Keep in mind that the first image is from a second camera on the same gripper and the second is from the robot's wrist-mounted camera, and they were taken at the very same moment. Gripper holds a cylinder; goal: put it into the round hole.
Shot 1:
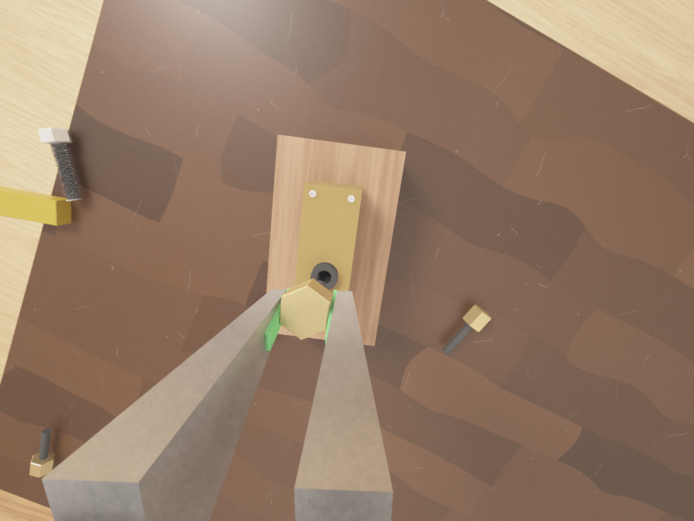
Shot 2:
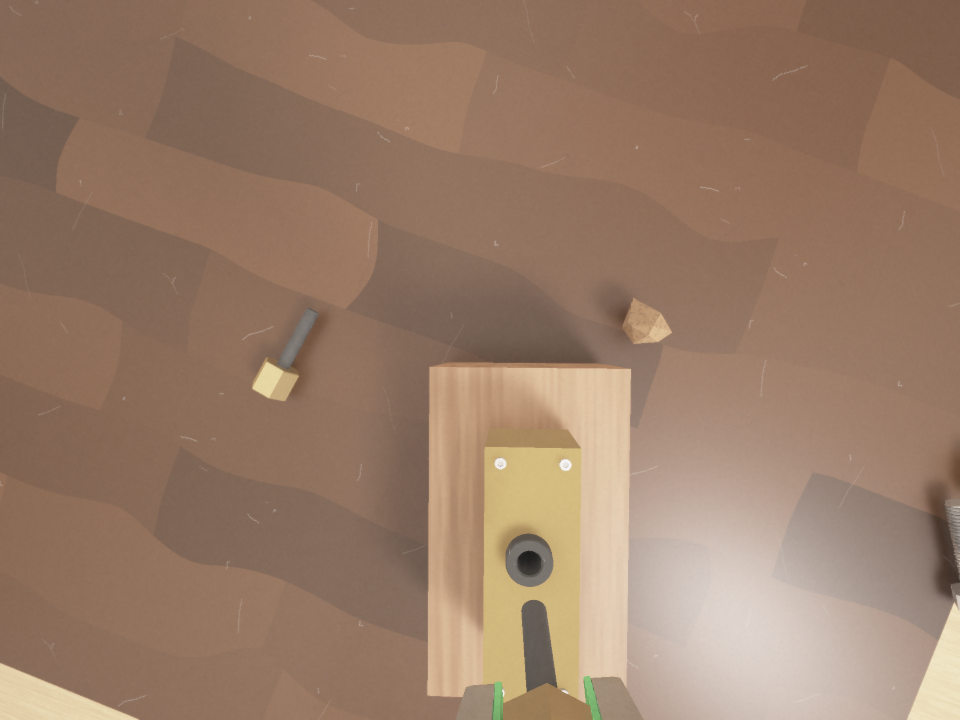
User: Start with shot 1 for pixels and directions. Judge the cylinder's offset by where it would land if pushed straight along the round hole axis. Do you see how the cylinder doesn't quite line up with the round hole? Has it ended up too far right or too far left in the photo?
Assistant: It's ended up too far left.
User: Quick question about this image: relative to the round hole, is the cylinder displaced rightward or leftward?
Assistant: It's displaced leftward.
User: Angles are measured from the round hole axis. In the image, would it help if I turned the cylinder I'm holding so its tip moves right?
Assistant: No
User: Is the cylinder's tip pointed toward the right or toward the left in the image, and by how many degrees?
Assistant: Toward the right, 3°
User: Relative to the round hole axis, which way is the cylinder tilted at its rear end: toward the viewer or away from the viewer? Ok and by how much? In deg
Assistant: 8 deg toward
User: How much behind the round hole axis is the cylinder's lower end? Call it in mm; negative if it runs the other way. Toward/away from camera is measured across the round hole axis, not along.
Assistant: -2.6
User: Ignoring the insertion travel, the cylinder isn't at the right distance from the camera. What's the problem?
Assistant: It's too close to the camera.
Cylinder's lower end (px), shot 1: (319, 287)
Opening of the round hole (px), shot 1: (324, 277)
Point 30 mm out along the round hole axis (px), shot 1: (318, 296)
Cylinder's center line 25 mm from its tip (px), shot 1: (313, 297)
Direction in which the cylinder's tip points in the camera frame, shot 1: [0.03, -0.10, 0.99]
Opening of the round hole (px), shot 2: (529, 563)
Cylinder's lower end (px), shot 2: (533, 611)
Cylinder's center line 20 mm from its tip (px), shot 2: (539, 667)
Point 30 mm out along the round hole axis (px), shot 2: (533, 612)
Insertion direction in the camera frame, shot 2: [0.05, -0.02, 1.00]
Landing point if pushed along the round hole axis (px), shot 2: (530, 571)
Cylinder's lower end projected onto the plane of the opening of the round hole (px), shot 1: (324, 273)
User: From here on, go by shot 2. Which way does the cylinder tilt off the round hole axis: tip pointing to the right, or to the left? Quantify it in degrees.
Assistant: 0 deg
